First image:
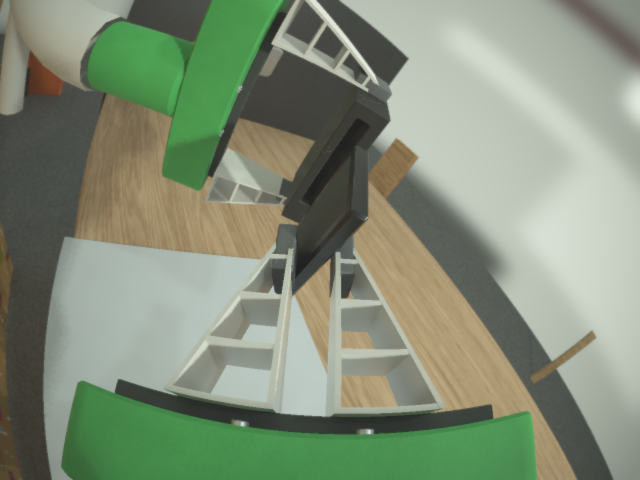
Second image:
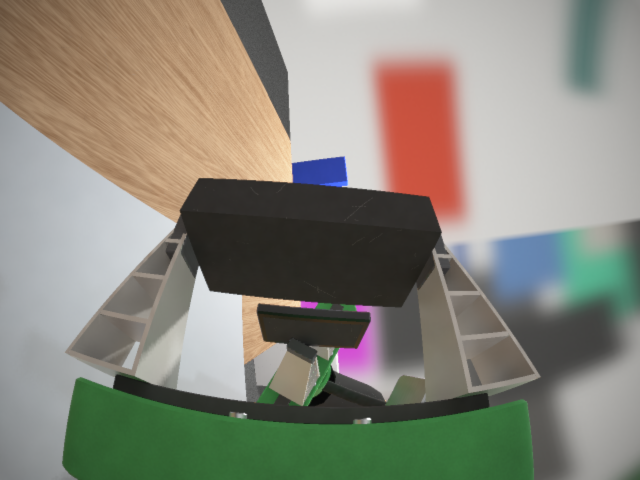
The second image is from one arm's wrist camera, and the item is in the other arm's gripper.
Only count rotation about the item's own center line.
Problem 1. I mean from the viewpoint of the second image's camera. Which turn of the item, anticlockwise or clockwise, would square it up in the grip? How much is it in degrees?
clockwise, 25°
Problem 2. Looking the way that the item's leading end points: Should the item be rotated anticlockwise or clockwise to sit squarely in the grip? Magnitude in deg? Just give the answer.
anticlockwise, 25°
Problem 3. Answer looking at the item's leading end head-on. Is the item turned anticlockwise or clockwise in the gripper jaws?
anticlockwise
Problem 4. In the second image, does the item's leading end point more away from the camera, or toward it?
toward
